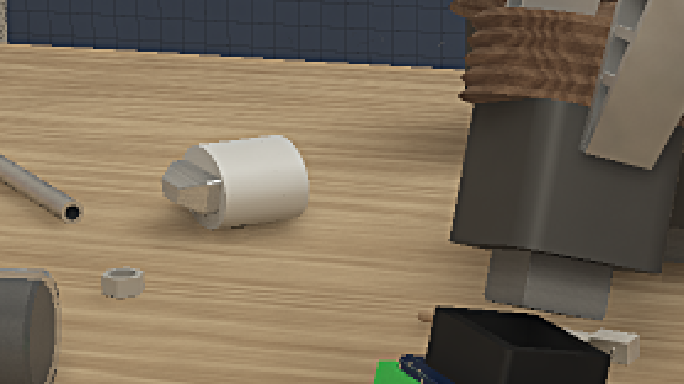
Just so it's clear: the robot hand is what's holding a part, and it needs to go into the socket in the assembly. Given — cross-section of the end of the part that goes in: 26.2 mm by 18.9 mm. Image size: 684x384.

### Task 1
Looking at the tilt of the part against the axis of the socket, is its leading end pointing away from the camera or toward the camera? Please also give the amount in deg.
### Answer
toward, 12°
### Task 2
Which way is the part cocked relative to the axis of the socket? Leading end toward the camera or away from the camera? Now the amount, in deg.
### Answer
toward, 12°
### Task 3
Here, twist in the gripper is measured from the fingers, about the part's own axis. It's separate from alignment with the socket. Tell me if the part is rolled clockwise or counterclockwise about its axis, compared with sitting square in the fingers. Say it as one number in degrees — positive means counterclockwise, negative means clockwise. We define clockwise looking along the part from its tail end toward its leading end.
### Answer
0
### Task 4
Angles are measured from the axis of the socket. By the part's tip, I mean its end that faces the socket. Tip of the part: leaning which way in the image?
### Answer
Right
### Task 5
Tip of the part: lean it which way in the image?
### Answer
Left
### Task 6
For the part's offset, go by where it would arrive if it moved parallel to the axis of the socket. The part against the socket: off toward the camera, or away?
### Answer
away
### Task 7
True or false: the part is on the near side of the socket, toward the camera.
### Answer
False
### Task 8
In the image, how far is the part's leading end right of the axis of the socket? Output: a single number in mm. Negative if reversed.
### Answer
3.4
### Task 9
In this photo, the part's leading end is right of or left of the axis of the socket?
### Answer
right
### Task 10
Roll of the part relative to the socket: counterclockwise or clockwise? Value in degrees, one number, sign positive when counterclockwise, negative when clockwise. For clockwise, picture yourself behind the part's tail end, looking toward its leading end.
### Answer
-13
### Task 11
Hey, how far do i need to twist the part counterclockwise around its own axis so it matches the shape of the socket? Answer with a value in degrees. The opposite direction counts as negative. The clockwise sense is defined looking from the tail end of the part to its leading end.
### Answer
13
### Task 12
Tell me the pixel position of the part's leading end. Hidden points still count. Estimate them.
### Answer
[542, 310]
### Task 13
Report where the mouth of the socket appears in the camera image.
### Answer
[522, 331]
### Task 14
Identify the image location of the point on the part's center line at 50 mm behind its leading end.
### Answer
[582, 84]
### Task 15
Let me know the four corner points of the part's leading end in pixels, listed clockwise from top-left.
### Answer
[485, 300], [523, 306], [601, 320], [560, 315]
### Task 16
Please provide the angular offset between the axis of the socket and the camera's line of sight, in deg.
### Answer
78°
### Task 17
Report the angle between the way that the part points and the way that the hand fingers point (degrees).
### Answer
12°
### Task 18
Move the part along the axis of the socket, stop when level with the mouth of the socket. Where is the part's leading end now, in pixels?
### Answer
[539, 324]
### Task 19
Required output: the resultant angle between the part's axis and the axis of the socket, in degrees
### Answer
12°
